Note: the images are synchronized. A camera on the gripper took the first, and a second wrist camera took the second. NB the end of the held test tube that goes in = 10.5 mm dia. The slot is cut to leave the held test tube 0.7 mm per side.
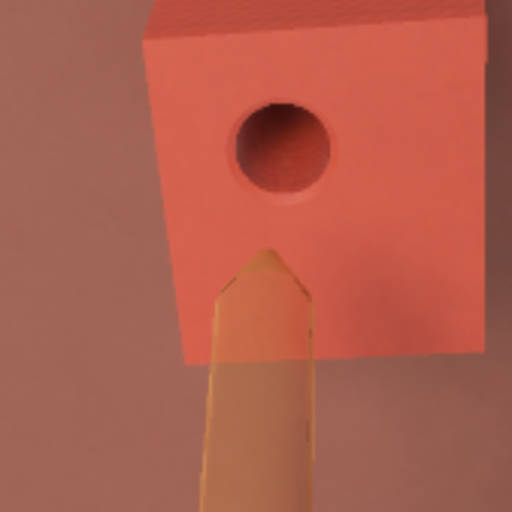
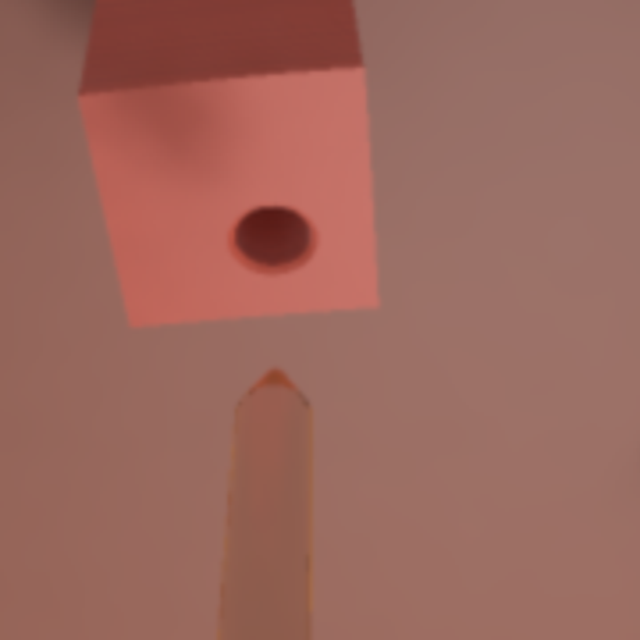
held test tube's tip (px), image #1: (267, 258)
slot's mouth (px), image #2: (272, 240)
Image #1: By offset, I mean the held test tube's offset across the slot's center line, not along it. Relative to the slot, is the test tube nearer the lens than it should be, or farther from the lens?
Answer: Nearer
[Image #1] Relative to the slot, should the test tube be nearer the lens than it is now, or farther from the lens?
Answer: Farther
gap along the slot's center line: 29.3 mm
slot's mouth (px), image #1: (282, 153)
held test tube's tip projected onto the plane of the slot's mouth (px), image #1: (283, 141)
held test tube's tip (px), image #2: (275, 375)
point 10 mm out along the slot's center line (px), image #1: (277, 190)
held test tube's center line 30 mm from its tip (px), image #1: (258, 442)
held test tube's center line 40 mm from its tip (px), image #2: (267, 578)
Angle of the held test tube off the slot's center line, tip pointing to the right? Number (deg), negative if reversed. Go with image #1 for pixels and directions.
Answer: -3
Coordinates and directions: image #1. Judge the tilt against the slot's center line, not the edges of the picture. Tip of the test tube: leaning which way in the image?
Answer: Left
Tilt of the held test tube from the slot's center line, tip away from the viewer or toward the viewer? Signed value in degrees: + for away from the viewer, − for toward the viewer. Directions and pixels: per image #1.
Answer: -7
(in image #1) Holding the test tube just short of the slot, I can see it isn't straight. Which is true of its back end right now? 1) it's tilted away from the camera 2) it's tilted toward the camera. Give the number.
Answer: 1
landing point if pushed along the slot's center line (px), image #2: (272, 247)
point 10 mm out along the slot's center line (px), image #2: (274, 280)
